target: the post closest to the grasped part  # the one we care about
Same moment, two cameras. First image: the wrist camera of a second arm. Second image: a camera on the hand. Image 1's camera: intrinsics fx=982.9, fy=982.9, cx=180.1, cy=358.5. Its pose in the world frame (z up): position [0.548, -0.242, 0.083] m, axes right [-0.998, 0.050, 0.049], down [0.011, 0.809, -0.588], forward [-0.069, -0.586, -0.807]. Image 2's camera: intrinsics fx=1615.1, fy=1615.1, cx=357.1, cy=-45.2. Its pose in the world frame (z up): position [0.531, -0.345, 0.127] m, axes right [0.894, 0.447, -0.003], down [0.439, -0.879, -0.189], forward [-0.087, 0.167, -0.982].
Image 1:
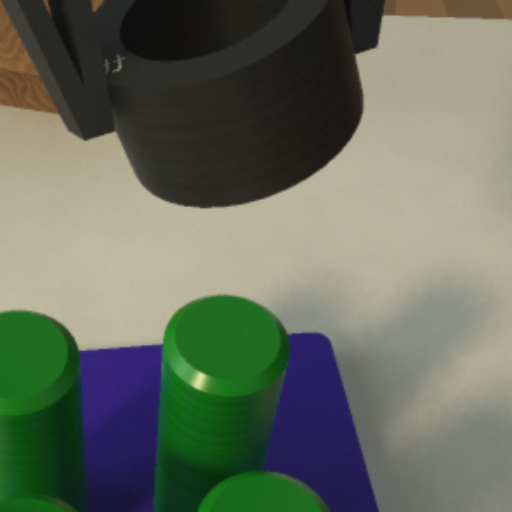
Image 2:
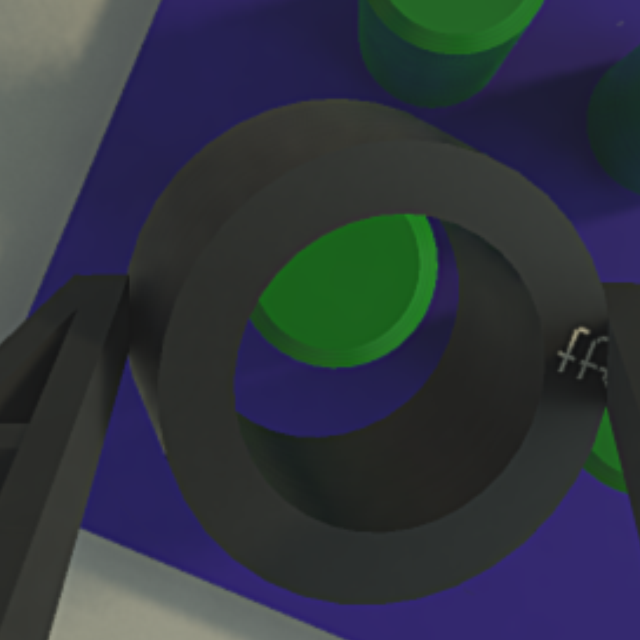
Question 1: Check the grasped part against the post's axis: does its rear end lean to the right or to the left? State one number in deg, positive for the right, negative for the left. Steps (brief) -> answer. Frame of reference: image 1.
Leading end at [244, 126]
10 mm back along its center line: [225, 66]
If it were straight, that would be at [252, 67]
The difference has a component of 27.4 px to the left
At about 7.55 px/mm, that's 27.4 / 7.55 = 3.6 mm
Its rear end leans asin(3.6 / 10) = 21° that way, so its leading end points to the right
Final answer: -21
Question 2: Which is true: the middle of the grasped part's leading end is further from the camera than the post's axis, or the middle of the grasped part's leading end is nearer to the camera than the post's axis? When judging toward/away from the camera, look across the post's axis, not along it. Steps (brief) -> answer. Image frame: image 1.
Leading end at [244, 126], post at [227, 336]
Gap along the axis ≈ 45.0 mm
Pushed straight on, it lands at [218, 324]
Its miss has a component of 10.8 px further from the camera
Scale that way ≈ 4.47 px/mm
Offset = 10.8 / 4.47 = 2.4 mm
Final answer: further
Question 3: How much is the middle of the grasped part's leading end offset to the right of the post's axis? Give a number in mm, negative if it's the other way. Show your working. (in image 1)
Leading end at [244, 126], post at [227, 336]
Gap along the axis ≈ 45.0 mm
Pushed straight on, it lands at [218, 324]
Its miss has a component of 10.6 px to the left
Scale that way ≈ 5.67 px/mm
Offset = 10.6 / 5.67 = 1.9 mm
Final answer: -1.9
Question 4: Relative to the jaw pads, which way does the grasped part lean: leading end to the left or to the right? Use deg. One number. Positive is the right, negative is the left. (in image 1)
16
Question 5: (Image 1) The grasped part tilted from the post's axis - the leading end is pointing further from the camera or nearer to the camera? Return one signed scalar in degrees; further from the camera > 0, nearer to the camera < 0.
-2
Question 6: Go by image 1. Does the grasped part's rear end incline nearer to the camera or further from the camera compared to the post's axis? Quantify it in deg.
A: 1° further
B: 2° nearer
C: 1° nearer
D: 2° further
D
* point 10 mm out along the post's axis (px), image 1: [233, 300]
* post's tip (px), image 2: [335, 263]
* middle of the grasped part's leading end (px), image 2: [326, 300]
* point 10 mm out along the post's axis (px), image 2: [333, 263]
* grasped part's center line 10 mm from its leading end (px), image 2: [359, 335]
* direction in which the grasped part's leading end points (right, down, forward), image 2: [-0.26, -0.07, 0.96]
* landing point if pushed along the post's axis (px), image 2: [335, 291]
